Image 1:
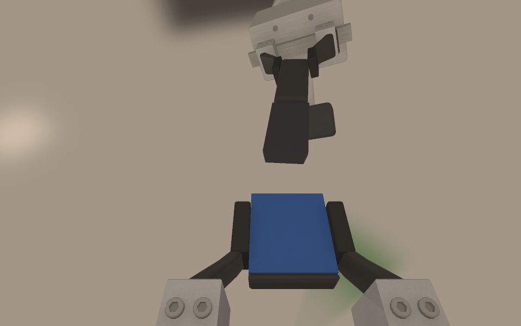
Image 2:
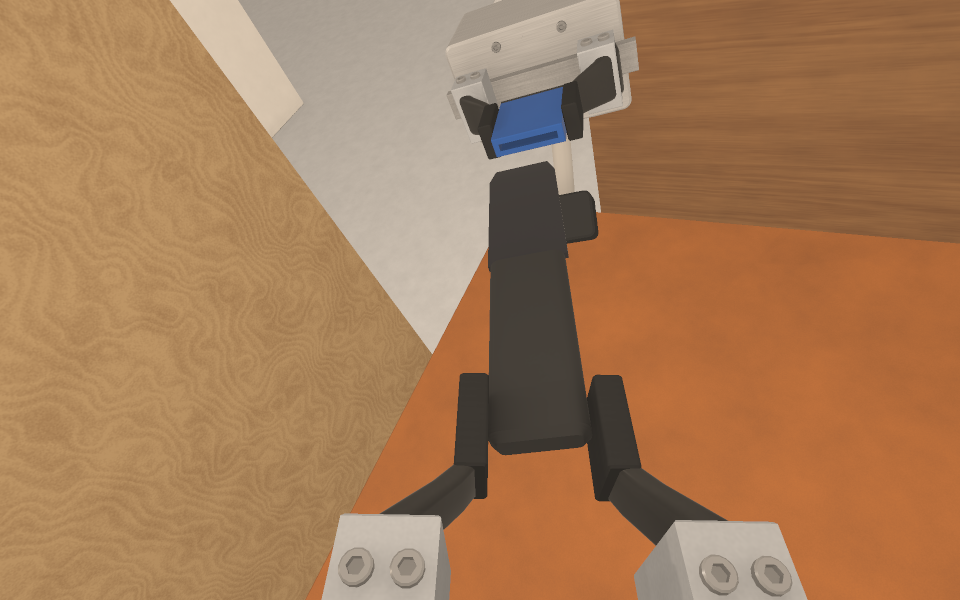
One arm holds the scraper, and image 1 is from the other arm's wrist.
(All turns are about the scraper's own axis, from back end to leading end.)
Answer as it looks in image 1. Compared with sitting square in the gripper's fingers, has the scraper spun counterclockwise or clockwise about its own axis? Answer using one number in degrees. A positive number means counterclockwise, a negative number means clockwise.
-14.6

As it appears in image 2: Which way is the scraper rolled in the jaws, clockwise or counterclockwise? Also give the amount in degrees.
Counterclockwise, 14.6°

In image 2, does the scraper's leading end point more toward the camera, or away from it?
Away

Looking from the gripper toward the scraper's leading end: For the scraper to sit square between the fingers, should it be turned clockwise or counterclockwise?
Clockwise
